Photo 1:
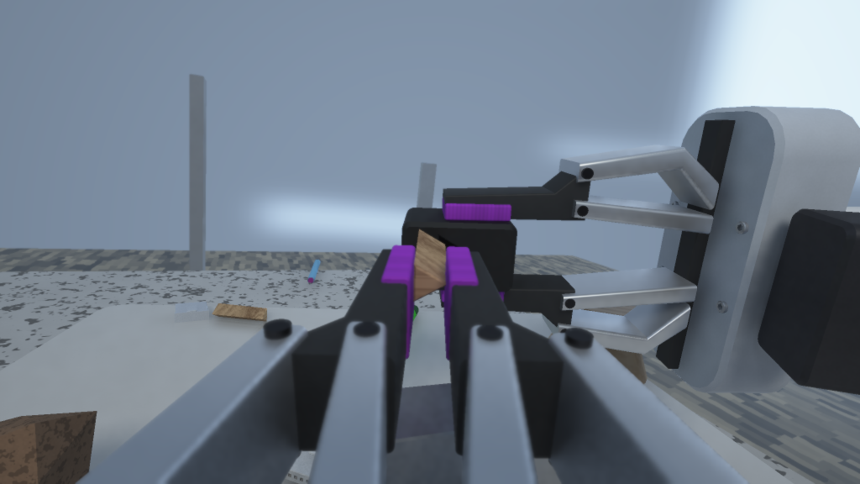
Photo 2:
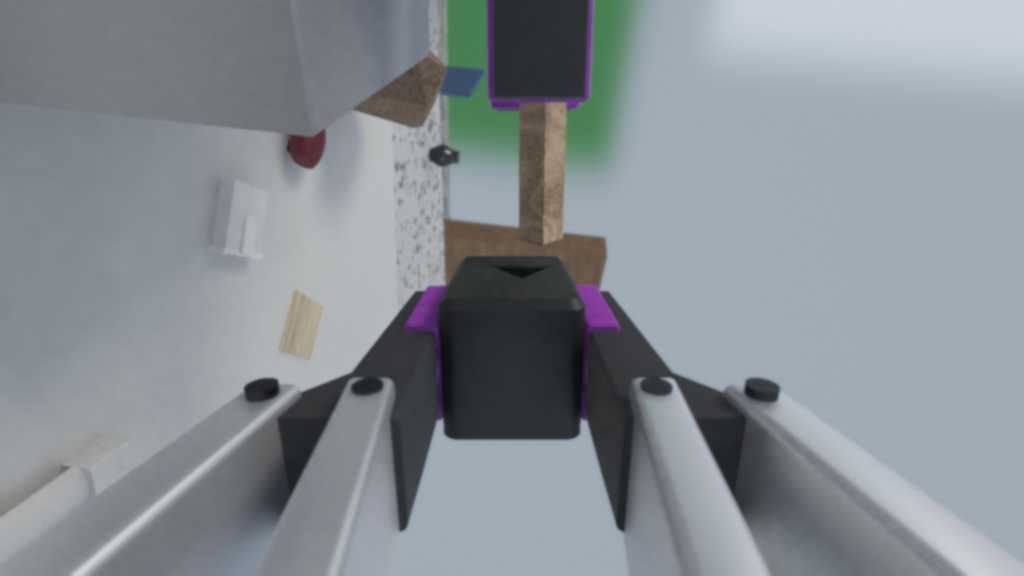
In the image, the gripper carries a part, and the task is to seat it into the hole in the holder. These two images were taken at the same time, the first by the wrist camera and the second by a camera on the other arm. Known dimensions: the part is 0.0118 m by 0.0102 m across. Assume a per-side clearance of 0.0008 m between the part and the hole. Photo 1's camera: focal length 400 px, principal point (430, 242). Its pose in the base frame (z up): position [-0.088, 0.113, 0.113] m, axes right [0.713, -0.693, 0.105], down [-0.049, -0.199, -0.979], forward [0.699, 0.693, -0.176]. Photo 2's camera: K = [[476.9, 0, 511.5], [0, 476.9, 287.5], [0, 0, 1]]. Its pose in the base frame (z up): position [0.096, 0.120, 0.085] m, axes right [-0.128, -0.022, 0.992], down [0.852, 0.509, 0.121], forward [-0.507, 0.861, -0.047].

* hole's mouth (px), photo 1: (448, 253)
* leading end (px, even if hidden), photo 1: (427, 243)
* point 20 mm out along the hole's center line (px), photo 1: (450, 270)
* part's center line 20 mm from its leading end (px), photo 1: (426, 260)
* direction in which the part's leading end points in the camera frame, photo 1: [0.01, -0.28, 0.96]
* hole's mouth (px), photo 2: (521, 269)
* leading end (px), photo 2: (541, 242)
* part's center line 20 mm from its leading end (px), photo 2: (542, 163)
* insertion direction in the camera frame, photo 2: [0.00, 0.97, 0.26]
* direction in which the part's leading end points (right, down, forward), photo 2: [0.00, 0.97, 0.26]
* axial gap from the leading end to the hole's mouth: 5.5 mm
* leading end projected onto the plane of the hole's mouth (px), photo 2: (541, 262)
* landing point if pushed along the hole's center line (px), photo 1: (427, 239)
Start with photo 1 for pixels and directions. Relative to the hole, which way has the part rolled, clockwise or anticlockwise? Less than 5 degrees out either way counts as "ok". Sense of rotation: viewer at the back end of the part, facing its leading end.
ok
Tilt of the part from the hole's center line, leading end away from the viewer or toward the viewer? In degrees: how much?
0.0 degrees
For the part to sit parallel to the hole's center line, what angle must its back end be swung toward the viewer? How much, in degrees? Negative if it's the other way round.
0.0
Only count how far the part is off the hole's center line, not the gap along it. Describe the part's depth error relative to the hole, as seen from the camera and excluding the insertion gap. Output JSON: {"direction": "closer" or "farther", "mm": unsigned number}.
{"direction": "closer", "mm": 6.0}
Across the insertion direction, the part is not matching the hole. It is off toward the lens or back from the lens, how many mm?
Toward the lens, 6.0 mm.
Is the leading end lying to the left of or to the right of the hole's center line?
left
